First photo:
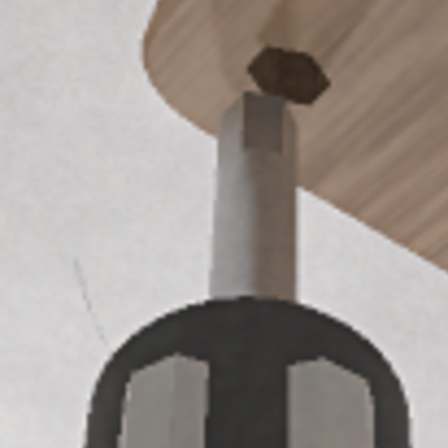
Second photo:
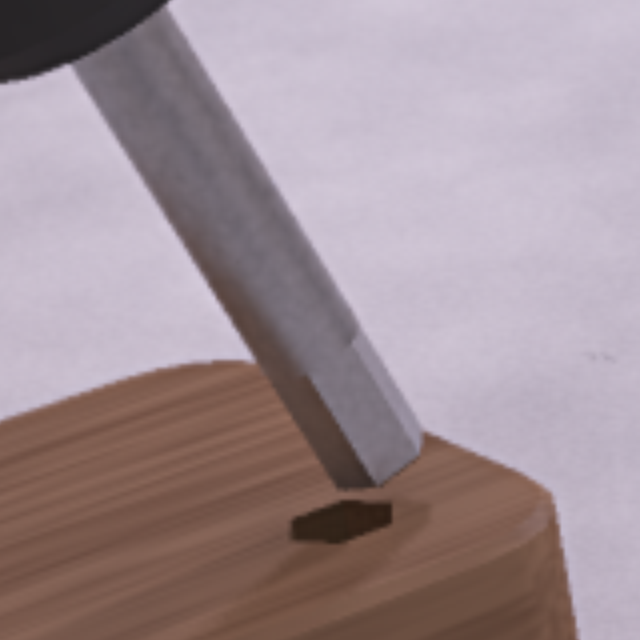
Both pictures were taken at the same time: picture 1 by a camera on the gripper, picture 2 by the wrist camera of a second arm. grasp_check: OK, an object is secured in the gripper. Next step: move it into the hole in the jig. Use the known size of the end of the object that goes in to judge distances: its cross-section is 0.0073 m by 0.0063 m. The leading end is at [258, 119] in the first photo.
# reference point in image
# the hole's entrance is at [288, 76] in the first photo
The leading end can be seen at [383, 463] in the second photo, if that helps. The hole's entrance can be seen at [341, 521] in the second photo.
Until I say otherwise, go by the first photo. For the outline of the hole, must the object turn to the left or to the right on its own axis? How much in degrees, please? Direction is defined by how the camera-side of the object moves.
Left, 6°

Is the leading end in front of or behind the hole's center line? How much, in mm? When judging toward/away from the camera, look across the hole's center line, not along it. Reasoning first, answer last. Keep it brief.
The first photo: leading end at [258, 119], hole at [288, 76]
The second photo: leading end at [383, 463], hole at [341, 521]
Let g be the gap along the axis, d the offset away from the first photo's camera, and s the offset to the right in the first photo
s ≈ -1.3 mm
In the first photo it looks 4.6 mm out along the axis: 0.75 g + 0.66 d = 4.6
In the second photo it looks 3.5 mm across the axis (right is positive): 0.72 d - 0.69 s = 3.5
Solving: g = 3.0 mm, d = 3.6 mm
So: Behind, 3.6 mm

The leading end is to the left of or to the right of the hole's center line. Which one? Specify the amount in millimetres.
Left, 1.3 mm

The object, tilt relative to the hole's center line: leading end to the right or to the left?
Left

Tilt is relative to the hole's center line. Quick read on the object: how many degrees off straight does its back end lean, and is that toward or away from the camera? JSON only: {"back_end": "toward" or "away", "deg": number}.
{"back_end": "toward", "deg": 18}

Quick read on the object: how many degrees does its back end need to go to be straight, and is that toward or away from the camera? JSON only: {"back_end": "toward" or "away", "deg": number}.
{"back_end": "away", "deg": 18}

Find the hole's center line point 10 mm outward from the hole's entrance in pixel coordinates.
[262, 158]

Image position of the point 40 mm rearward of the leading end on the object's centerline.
[249, 416]

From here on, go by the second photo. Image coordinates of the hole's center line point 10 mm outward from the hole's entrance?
[315, 383]

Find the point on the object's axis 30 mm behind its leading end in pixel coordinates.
[161, 104]

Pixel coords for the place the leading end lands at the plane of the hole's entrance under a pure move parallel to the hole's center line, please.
[391, 503]

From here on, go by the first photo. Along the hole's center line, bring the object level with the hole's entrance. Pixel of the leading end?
[266, 96]
